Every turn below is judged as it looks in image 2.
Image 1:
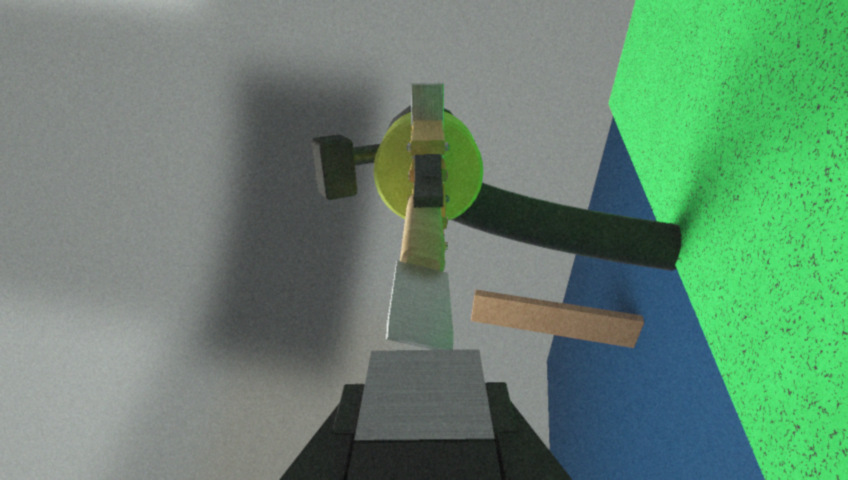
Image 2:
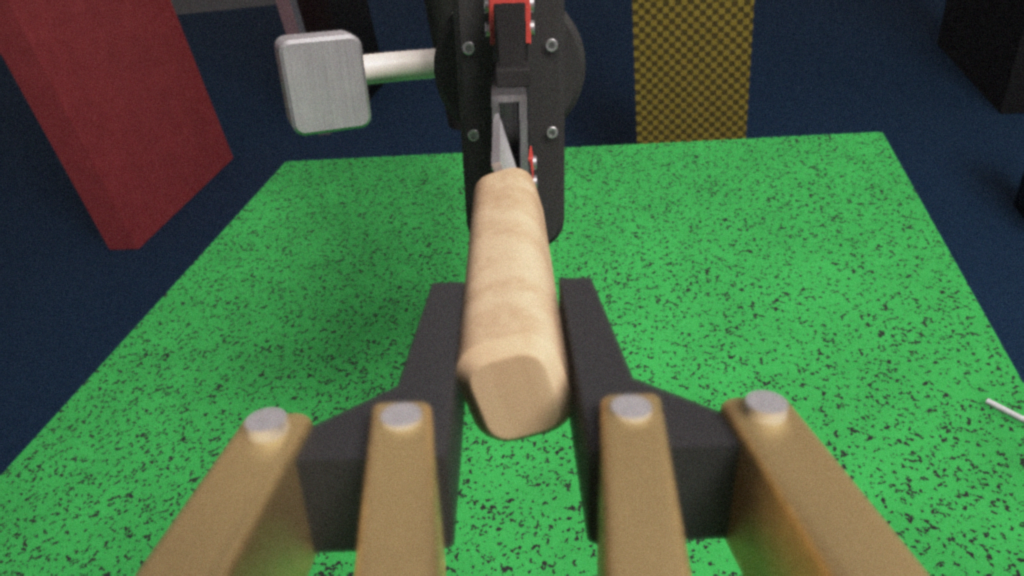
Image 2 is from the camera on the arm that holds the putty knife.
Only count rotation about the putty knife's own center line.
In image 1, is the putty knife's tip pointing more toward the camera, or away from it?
Toward

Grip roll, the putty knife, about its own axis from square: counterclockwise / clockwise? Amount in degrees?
15.8° counterclockwise
